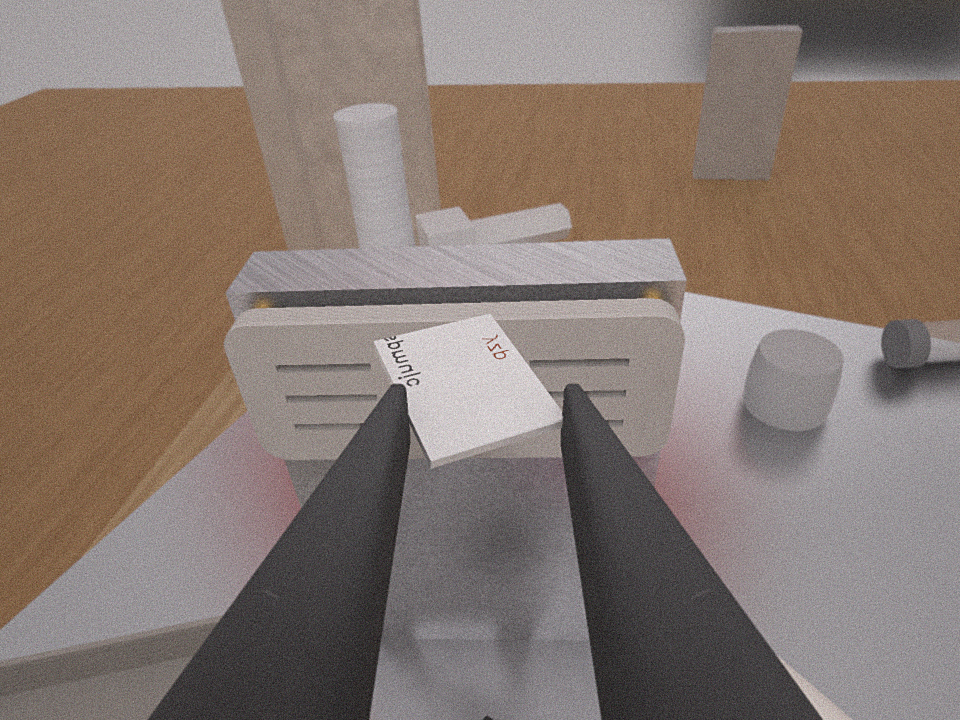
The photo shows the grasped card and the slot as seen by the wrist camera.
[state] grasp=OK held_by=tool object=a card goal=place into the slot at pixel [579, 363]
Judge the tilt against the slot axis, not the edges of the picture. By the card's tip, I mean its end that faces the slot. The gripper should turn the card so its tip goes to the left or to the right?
So the tip goes to the right.
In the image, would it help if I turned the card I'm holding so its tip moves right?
Yes
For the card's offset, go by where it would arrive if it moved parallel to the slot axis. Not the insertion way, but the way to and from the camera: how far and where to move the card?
26 mm farther from the camera
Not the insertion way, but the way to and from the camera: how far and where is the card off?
26 mm too close to the camera
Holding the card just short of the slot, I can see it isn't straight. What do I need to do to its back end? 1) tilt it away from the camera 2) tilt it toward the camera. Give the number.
2
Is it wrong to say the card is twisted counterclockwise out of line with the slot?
Yes
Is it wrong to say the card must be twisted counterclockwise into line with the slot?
No
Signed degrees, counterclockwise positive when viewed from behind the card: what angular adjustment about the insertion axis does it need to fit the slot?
+4
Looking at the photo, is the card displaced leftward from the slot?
Yes
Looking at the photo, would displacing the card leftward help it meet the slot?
No
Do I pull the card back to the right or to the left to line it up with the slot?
right
